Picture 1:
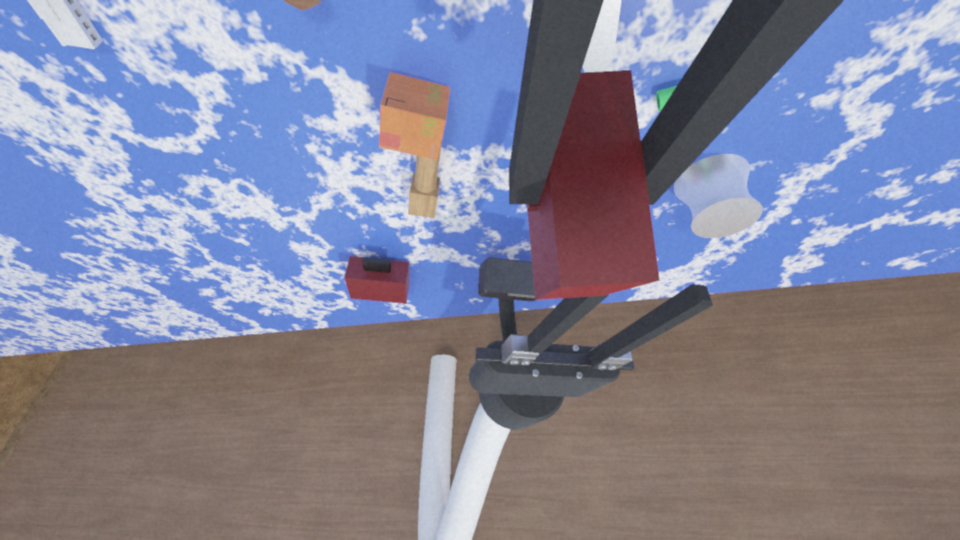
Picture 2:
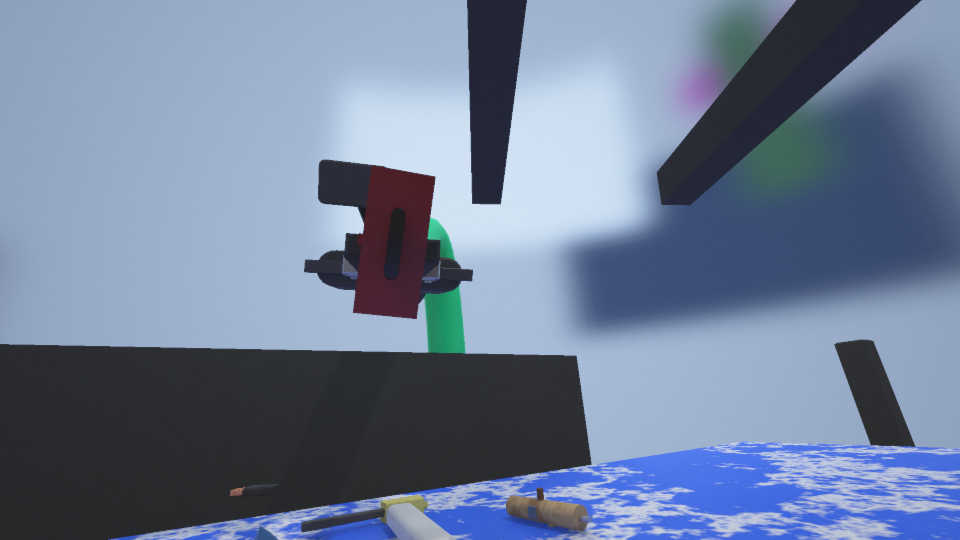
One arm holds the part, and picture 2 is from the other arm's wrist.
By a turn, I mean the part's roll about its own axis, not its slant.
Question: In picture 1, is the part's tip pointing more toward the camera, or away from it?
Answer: away
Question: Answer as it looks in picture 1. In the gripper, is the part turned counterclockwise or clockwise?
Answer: counterclockwise
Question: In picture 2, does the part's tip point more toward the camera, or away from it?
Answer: toward
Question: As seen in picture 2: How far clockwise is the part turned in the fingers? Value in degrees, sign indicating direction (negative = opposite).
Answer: 4
